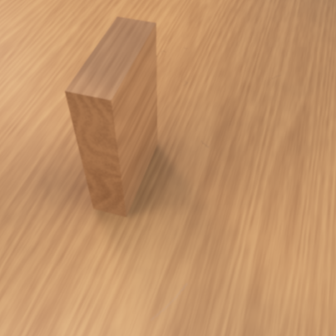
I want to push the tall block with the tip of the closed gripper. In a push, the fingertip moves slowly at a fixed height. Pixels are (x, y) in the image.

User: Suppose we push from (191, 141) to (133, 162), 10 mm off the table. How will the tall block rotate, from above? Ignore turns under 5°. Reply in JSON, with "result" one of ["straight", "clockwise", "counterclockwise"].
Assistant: {"result": "counterclockwise"}
